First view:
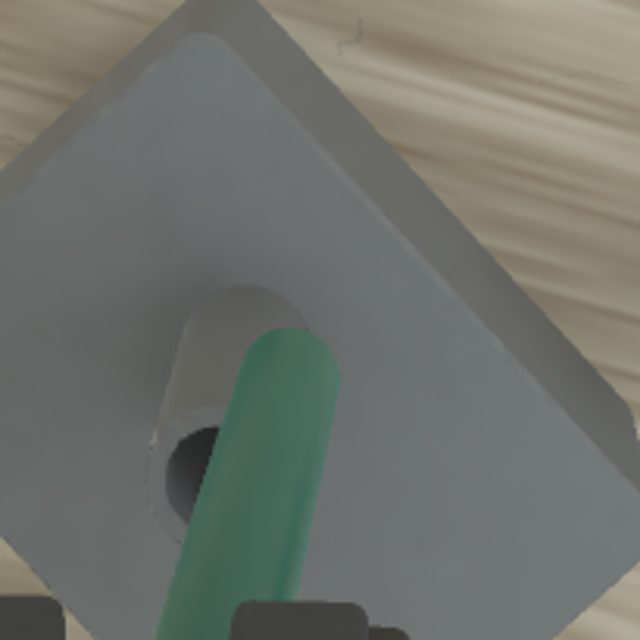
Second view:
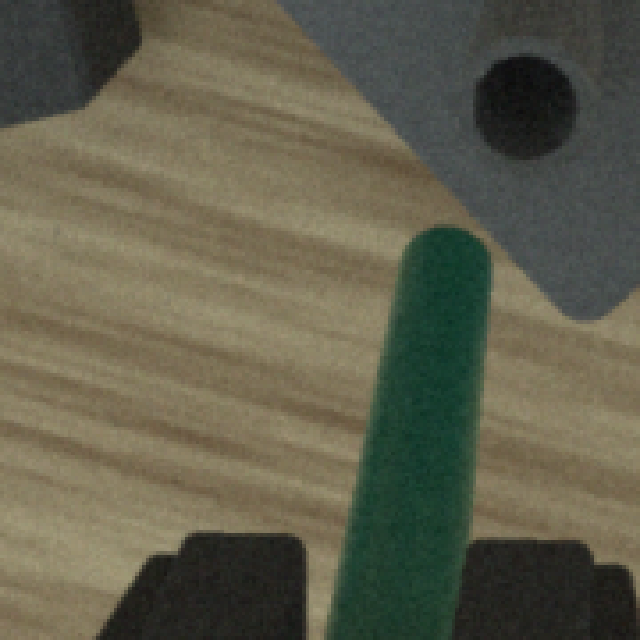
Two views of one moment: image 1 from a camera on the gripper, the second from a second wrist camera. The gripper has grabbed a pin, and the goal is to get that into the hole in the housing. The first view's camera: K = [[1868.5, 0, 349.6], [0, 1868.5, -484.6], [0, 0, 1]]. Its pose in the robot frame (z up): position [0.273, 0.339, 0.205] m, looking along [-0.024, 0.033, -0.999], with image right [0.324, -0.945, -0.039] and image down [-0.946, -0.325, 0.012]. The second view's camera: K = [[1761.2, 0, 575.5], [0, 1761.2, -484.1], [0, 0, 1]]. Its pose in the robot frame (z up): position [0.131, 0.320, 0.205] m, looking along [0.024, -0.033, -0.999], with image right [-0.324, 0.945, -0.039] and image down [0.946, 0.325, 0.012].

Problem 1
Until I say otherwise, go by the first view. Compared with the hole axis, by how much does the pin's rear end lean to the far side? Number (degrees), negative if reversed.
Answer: 0
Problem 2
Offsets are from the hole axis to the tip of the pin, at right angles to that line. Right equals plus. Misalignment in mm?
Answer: 4.2 mm
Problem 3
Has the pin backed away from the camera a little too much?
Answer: No
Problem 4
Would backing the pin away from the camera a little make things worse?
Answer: No
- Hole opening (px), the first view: (219, 483)
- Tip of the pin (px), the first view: (289, 378)
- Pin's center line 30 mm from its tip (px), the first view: (235, 584)
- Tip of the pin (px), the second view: (445, 272)
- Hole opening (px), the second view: (524, 108)
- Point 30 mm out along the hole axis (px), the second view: (497, 250)
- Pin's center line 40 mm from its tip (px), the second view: (405, 555)
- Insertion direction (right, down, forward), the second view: [0.04, -0.01, 1.00]
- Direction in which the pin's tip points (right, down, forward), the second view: [-0.01, -0.03, 1.00]
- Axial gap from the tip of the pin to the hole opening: 6.4 mm
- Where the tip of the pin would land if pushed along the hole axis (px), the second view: (453, 241)
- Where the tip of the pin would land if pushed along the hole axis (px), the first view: (295, 342)
